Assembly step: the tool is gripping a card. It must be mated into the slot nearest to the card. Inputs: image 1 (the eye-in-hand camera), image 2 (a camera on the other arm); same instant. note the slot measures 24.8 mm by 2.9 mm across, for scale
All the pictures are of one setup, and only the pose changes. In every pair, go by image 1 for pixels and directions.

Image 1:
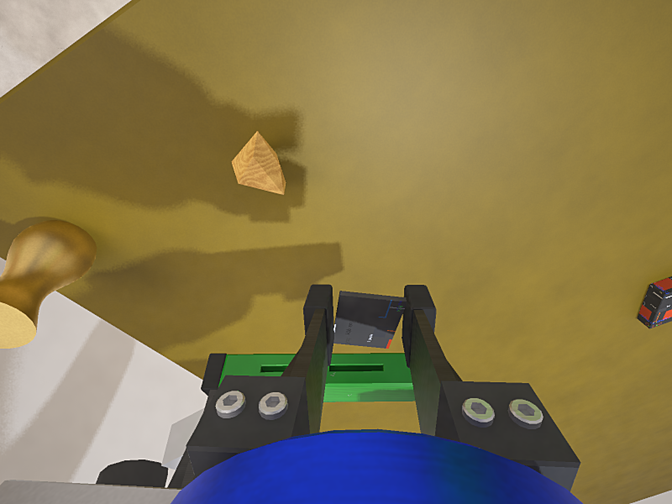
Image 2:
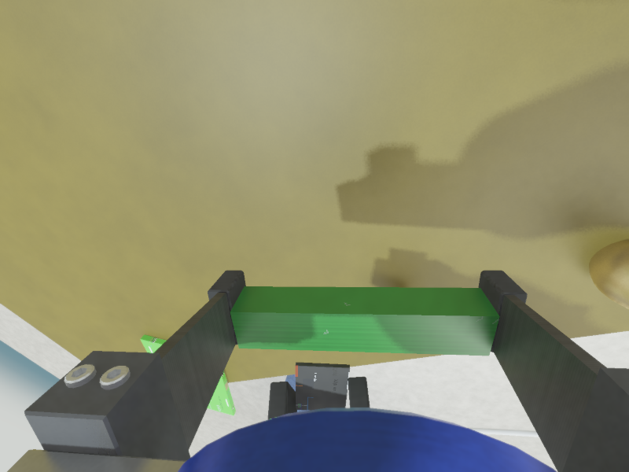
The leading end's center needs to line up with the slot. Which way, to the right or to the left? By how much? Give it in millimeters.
0 mm
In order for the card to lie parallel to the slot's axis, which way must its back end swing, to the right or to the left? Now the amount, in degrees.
left, 5°
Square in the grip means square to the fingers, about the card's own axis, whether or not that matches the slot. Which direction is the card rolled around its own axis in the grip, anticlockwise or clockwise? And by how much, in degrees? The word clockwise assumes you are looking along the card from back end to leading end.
0°
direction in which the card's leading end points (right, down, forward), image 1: [-0.11, 0.72, 0.68]
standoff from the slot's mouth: 18 mm

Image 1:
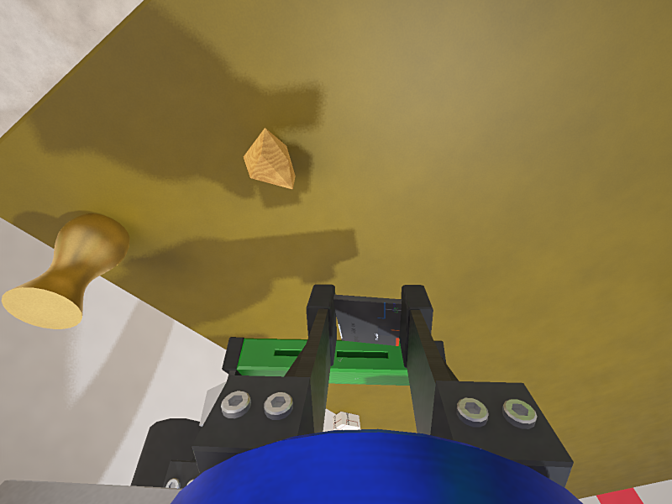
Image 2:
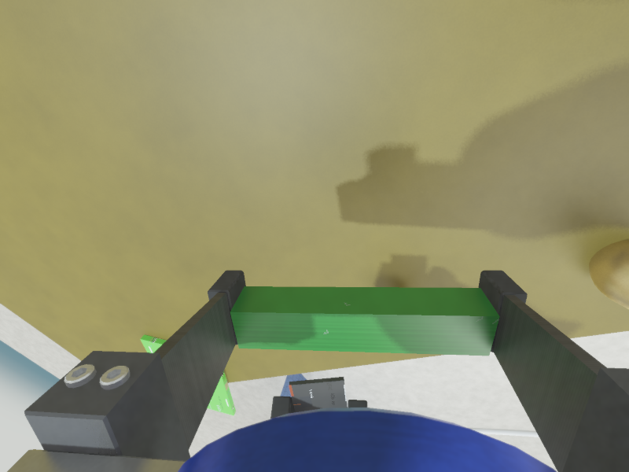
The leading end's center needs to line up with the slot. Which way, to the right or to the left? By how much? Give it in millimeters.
left, 3 mm
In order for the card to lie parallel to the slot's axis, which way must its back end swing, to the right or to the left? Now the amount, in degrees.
right, 3°
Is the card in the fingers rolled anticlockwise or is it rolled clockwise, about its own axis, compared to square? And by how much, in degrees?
clockwise, 6°
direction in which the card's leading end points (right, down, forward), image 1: [0.10, 0.67, 0.74]
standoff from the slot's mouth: 22 mm

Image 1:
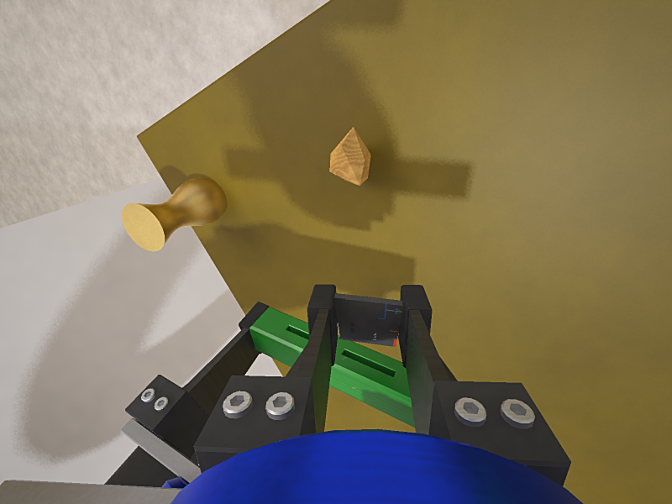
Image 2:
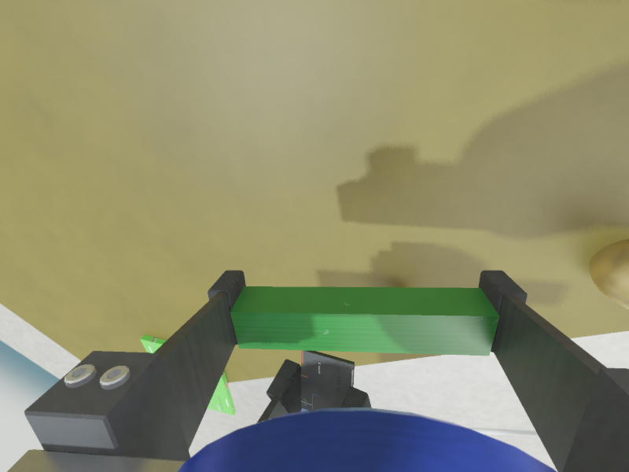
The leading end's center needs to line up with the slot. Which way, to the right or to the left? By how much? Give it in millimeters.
right, 1 mm
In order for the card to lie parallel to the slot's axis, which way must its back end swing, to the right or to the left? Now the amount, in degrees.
right, 1°
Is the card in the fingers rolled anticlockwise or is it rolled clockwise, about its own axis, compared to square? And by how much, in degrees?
clockwise, 7°
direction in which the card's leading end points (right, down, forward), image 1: [0.05, 0.67, 0.74]
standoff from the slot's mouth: 12 mm

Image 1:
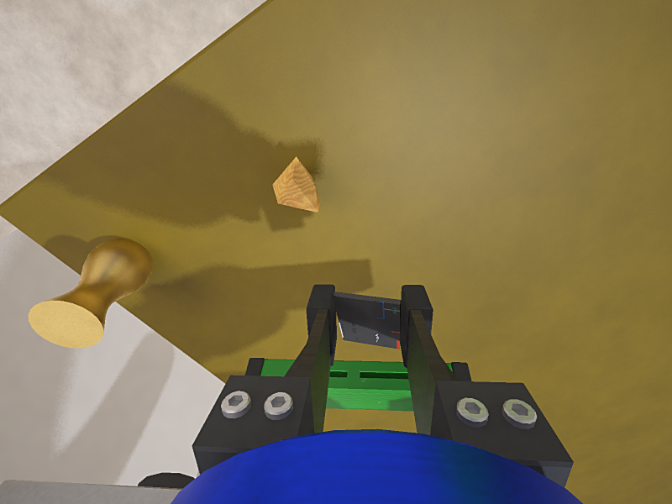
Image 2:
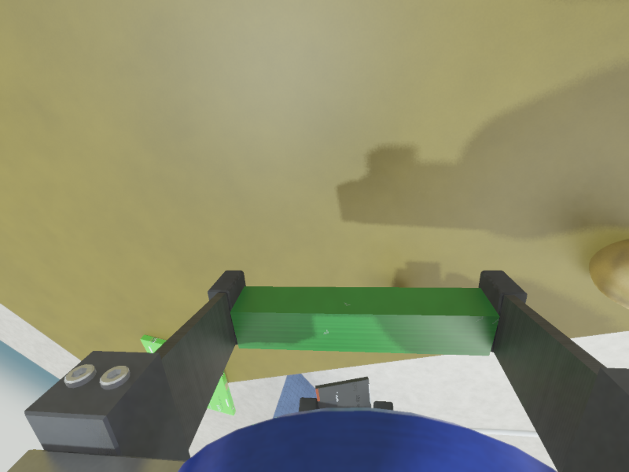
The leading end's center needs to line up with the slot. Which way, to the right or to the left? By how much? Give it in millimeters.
right, 7 mm
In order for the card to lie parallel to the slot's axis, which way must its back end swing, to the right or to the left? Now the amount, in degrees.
right, 4°
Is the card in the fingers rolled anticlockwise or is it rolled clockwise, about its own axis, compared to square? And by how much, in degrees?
clockwise, 11°
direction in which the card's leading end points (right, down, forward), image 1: [0.13, 0.69, 0.71]
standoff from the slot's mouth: 27 mm

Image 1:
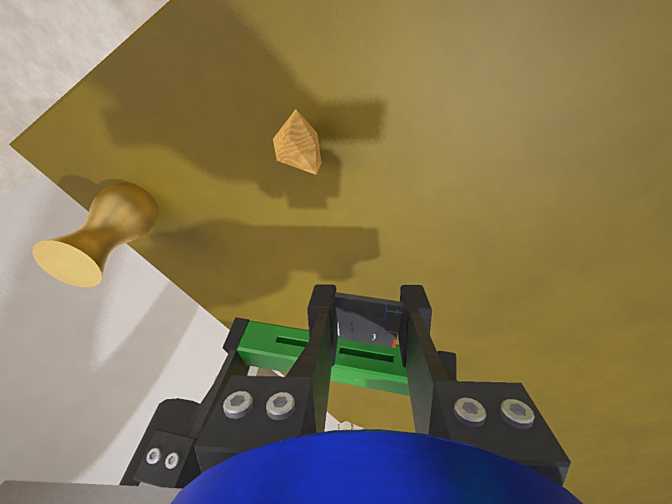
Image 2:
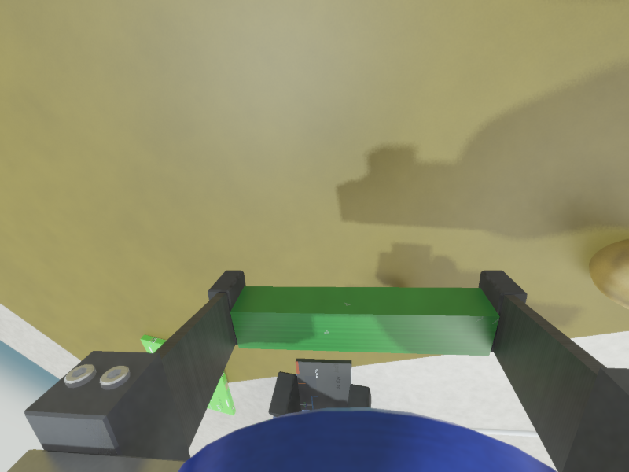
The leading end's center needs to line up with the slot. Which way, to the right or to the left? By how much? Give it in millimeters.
0 mm
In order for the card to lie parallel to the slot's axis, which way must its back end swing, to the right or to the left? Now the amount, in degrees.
0°
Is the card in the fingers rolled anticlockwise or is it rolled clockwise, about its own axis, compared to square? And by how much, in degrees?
clockwise, 9°
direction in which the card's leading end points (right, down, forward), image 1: [0.04, 0.66, 0.75]
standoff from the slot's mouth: 13 mm
